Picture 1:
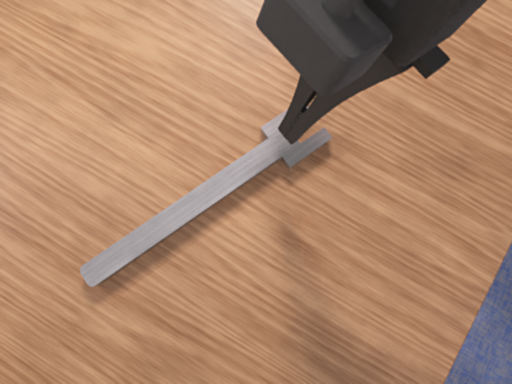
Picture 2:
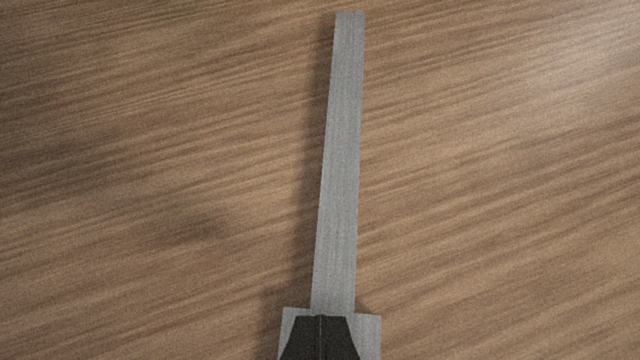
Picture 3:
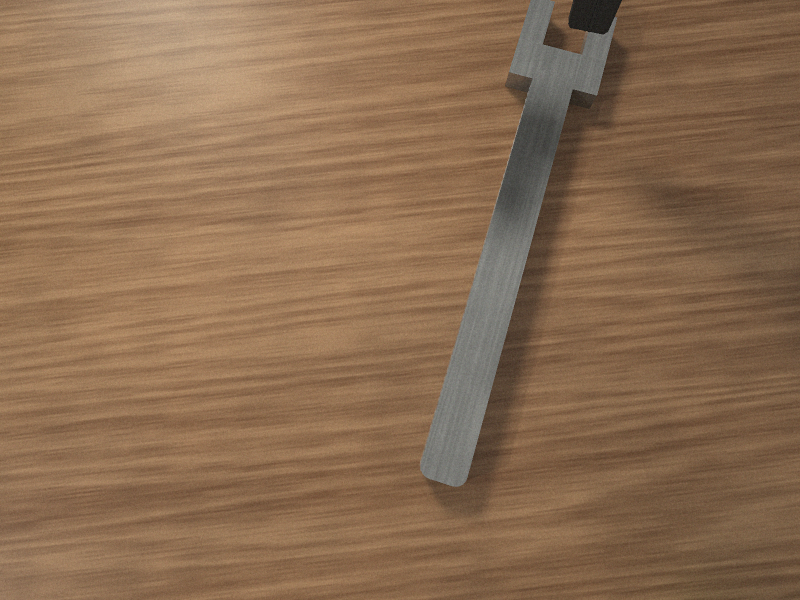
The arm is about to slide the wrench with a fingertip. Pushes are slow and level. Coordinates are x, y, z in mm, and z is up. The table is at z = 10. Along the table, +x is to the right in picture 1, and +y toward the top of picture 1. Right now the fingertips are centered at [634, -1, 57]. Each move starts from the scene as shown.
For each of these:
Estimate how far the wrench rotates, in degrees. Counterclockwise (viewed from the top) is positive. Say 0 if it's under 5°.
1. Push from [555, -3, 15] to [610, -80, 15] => -26
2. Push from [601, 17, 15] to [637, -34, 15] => -21
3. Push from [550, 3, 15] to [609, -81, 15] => -25
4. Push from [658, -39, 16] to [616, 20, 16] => 22
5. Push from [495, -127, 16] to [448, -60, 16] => -24
